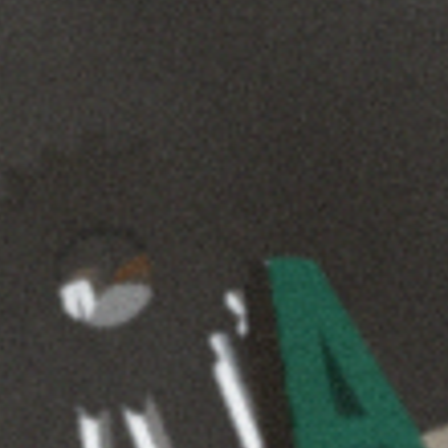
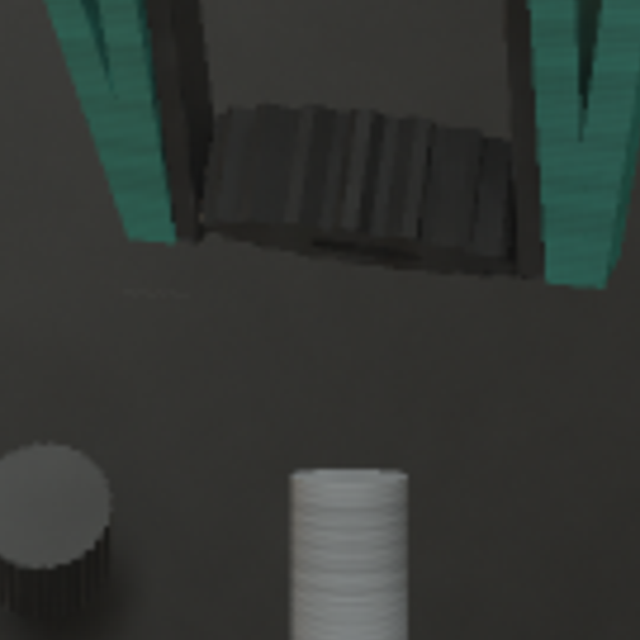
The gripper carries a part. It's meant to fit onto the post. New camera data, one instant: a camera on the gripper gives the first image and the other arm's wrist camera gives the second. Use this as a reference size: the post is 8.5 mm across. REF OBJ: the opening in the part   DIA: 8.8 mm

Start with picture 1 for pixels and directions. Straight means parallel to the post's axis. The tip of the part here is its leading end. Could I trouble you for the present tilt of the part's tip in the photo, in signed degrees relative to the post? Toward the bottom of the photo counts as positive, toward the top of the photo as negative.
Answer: +7.6°
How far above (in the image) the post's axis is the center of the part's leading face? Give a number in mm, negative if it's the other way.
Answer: +5
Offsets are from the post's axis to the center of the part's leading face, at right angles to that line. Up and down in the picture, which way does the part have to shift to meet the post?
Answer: Down
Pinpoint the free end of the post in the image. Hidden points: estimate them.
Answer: (129, 324)
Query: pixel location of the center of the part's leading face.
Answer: (105, 282)
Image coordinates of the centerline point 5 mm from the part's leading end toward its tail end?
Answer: (104, 278)
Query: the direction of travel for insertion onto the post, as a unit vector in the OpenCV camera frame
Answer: [0.13, -0.09, 0.99]
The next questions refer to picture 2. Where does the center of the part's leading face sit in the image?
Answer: (364, 250)
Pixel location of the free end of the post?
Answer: (349, 475)
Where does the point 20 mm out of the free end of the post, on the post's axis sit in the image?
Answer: (348, 200)
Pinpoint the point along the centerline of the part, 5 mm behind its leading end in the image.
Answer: (372, 185)
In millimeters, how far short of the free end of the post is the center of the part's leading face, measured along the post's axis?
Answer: 16 mm
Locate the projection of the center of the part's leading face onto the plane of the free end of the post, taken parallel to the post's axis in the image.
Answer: (364, 467)
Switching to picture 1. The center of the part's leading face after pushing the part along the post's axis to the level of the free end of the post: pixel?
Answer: (122, 273)
